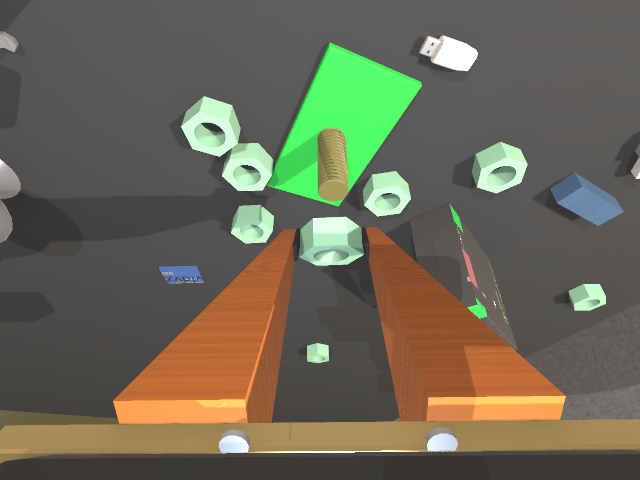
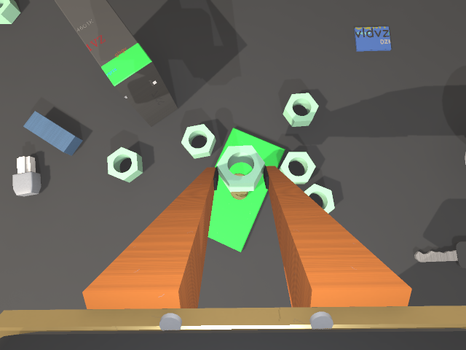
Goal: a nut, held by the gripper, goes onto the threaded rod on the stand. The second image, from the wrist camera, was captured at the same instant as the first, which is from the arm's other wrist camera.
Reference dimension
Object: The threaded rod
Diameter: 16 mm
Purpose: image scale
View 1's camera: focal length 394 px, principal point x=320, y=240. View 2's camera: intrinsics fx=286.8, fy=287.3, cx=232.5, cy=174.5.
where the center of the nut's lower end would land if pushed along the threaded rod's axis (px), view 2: x=241, y=178
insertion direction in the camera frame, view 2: [0.03, 0.18, 0.98]
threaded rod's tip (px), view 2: x=238, y=183
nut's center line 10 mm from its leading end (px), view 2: x=240, y=166
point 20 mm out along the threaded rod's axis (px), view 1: x=334, y=222
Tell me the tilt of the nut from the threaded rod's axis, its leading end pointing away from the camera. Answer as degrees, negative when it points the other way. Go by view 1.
-14
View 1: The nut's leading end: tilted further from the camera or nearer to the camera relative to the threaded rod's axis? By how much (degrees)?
nearer, 14°
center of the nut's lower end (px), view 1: x=330, y=228
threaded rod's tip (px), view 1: x=333, y=191
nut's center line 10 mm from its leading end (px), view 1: x=331, y=248
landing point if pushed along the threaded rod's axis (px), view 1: x=329, y=196
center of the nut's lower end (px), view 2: x=241, y=173
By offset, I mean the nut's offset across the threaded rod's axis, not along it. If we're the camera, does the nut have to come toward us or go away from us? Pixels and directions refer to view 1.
toward us
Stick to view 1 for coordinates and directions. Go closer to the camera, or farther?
Closer.
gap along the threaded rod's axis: 21.0 mm
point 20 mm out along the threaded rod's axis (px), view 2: x=238, y=179
